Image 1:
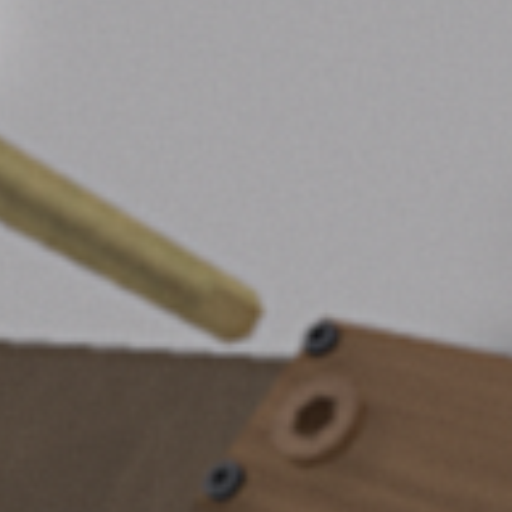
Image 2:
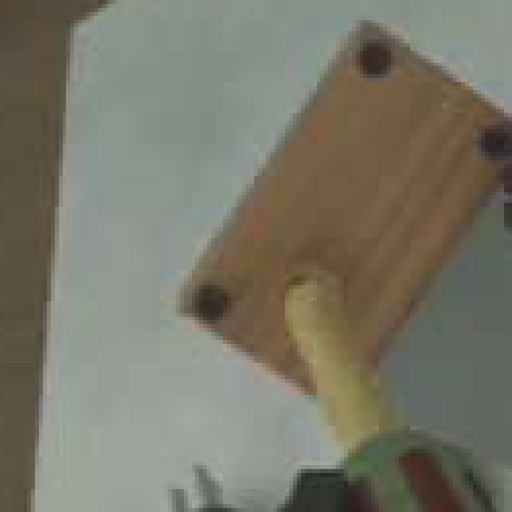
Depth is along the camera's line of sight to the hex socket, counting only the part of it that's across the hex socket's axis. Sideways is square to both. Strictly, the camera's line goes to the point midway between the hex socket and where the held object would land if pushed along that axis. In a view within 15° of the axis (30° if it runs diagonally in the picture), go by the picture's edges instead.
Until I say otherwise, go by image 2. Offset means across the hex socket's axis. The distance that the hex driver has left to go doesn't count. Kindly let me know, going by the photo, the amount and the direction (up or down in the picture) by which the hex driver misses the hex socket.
Up, 3.3 mm
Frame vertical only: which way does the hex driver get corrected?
Toward the bottom
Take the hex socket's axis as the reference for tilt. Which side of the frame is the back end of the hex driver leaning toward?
Right
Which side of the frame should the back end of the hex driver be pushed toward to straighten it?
Left
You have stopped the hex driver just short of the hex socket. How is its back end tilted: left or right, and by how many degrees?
Right, 11°
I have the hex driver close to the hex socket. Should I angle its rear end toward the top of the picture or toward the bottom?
Top
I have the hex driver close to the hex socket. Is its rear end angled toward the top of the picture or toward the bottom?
Bottom
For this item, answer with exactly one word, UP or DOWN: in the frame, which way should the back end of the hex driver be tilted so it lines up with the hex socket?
UP
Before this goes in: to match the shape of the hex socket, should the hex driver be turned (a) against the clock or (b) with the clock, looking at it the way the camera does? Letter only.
b
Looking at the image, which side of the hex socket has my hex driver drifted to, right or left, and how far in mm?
Right, 1.6 mm
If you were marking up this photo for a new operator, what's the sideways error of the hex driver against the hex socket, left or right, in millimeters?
Right, 1.6 mm
